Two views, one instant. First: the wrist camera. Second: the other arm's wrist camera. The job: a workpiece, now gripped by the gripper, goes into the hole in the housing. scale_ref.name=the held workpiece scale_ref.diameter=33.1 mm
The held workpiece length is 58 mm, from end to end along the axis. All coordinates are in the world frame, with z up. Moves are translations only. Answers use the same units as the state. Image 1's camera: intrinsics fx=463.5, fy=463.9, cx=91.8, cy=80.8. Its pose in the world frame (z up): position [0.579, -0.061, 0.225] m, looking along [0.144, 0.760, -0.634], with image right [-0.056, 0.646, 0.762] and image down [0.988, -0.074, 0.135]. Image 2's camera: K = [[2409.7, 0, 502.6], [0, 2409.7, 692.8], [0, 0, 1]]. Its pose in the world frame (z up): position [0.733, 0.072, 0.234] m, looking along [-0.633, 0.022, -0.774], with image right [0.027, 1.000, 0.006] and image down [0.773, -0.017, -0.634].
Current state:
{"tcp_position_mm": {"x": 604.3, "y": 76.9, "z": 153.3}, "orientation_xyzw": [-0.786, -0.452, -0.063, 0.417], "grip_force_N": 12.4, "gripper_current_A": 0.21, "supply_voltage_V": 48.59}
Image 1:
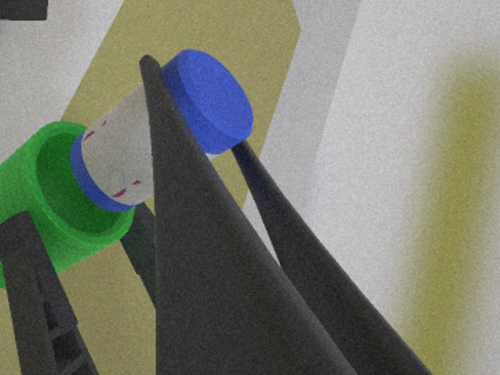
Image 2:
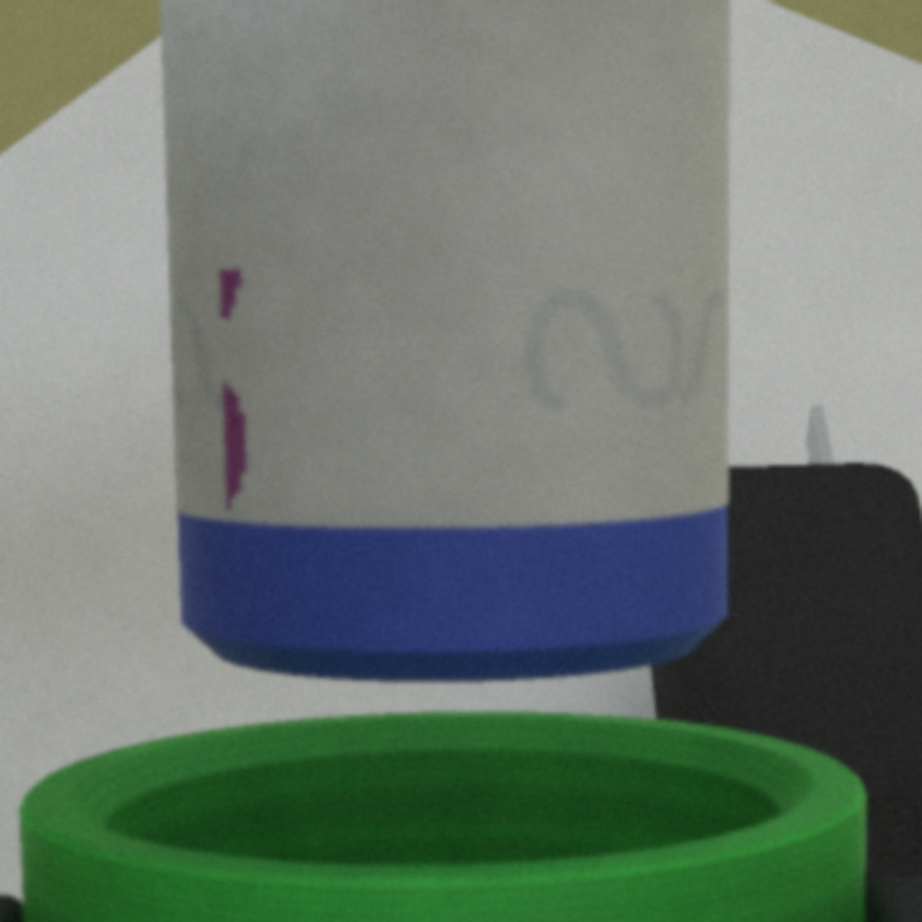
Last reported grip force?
12.4 N

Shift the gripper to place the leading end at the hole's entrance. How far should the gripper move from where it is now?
{"x": 4.3, "y": -0.8, "z": -7.9}
